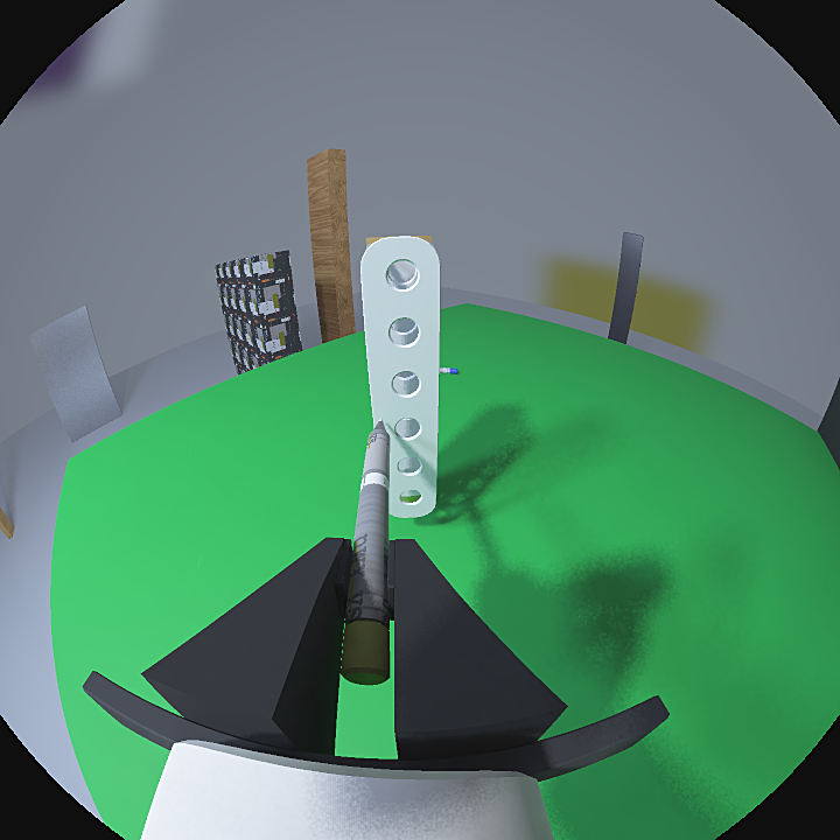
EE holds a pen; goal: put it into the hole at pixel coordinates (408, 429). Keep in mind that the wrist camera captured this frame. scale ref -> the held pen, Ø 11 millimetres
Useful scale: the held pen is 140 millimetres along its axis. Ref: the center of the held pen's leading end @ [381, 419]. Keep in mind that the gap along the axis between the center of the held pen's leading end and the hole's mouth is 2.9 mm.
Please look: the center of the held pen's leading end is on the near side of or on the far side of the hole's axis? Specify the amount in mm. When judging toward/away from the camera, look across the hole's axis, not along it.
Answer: Near side, 9 mm
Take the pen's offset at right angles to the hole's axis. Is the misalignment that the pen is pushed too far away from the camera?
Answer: No
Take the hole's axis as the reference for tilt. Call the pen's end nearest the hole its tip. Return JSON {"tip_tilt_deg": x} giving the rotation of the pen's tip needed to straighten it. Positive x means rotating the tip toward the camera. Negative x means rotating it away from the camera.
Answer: {"tip_tilt_deg": 9}
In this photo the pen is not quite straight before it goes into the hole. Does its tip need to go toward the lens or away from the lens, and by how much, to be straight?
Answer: Toward the lens, 9°
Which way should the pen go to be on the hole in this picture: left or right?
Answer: right
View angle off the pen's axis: 24°
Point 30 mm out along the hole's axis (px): [410, 461]
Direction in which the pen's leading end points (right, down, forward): [-0.07, -0.41, 0.91]
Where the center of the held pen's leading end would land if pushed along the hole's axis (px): [381, 416]
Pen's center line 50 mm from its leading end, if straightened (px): [378, 480]
